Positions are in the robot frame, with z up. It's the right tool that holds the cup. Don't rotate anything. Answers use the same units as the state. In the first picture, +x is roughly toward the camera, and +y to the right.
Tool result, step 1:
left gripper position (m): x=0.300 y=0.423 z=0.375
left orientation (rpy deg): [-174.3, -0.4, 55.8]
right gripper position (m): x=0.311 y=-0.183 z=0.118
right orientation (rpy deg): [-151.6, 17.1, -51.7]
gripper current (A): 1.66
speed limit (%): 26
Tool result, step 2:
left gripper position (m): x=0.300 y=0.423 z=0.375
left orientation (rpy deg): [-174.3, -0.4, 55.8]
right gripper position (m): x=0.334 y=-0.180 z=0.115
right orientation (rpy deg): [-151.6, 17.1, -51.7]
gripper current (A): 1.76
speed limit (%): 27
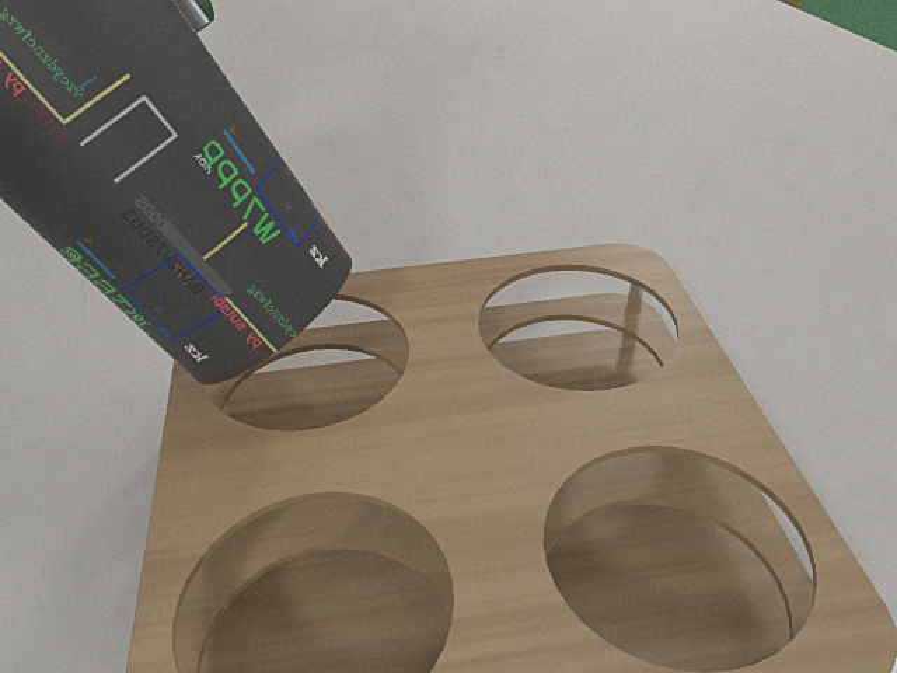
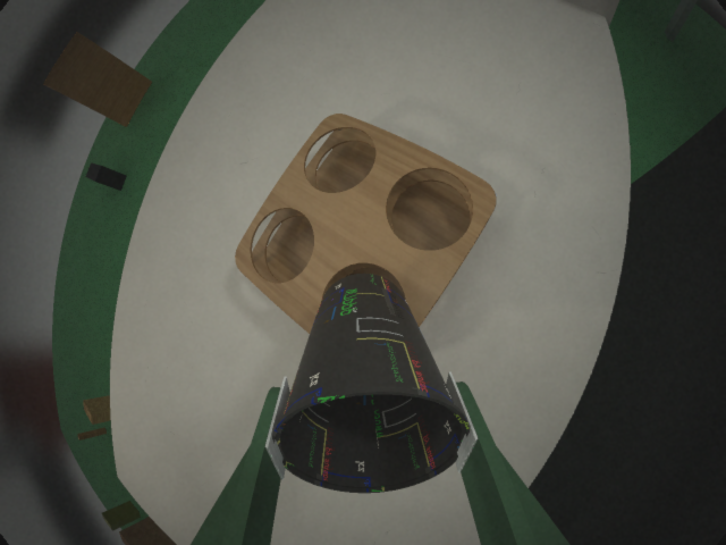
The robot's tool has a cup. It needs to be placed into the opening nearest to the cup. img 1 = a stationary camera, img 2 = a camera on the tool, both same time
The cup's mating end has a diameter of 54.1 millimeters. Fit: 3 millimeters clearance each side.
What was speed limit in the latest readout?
27%

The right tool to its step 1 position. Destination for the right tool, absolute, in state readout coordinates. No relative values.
x=0.311 y=-0.183 z=0.118

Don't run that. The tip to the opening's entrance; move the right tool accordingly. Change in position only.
x=0.000 y=0.007 z=-0.016
